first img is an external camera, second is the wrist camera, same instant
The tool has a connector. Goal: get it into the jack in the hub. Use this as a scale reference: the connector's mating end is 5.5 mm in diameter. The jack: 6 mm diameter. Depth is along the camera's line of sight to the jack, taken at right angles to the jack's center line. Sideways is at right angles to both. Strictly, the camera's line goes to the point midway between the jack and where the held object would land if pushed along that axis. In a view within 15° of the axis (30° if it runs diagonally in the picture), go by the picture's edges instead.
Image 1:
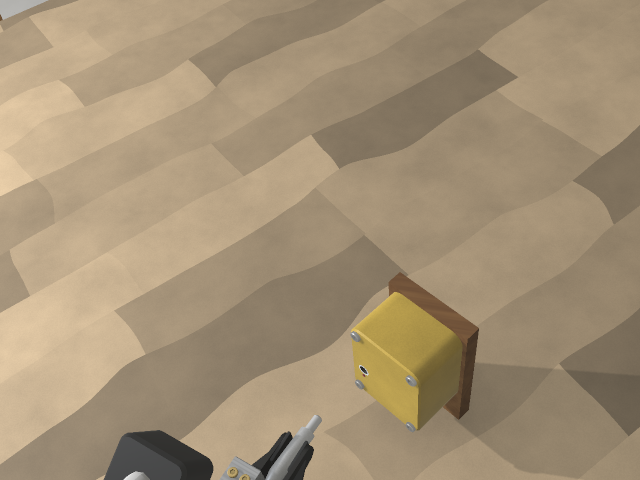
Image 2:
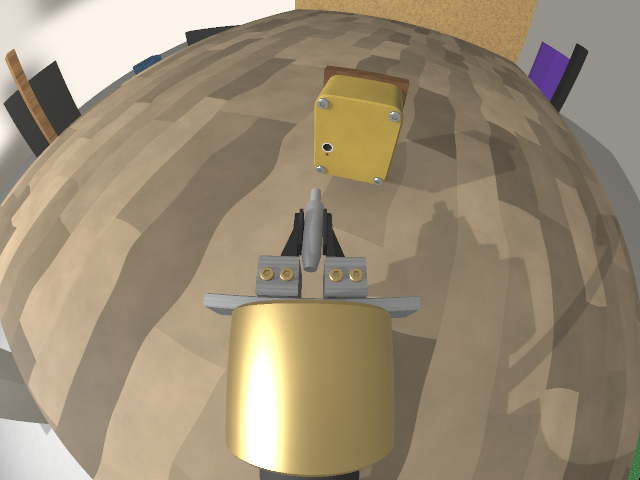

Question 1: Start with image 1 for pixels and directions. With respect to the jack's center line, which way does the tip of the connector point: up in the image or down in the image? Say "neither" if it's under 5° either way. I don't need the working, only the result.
up
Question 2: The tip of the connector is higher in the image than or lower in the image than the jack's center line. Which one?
lower
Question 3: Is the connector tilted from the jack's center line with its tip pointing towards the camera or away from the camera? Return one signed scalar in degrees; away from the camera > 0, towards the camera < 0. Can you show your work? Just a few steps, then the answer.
If it were straight, the connector would be seen about 74° from end-on
It's seen about 70° from end-on
Its rear end leans 74 - 70 = 4° towards the camera, so its tip points away from the camera
So: 4
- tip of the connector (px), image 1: (318, 417)
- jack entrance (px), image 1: (363, 370)
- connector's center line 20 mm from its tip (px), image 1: (298, 444)
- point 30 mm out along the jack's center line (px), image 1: (327, 403)
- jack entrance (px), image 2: (327, 147)
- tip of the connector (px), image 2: (316, 190)
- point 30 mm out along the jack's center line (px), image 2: (315, 177)
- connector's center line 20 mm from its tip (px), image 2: (314, 219)
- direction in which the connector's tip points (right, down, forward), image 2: [0.05, -0.83, 0.55]
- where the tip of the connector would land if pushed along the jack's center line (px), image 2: (331, 148)
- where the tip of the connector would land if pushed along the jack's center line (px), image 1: (367, 372)
